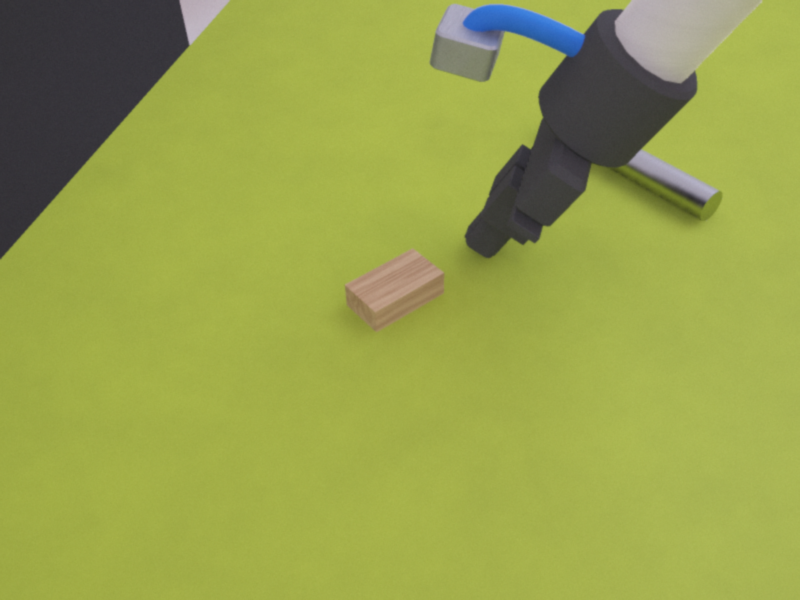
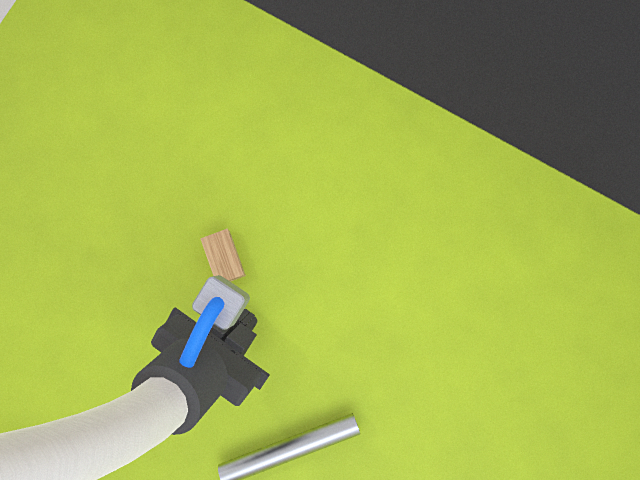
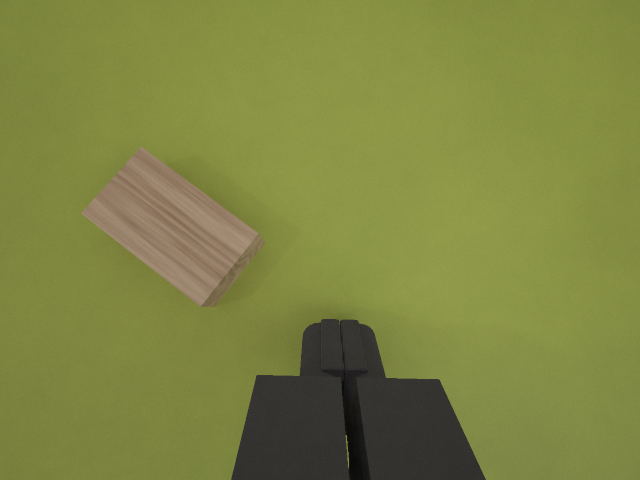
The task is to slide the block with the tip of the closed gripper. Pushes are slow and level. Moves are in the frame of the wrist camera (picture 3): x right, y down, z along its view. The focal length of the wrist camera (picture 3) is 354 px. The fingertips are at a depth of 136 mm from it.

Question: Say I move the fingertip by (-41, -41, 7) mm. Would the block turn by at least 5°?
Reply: Yes
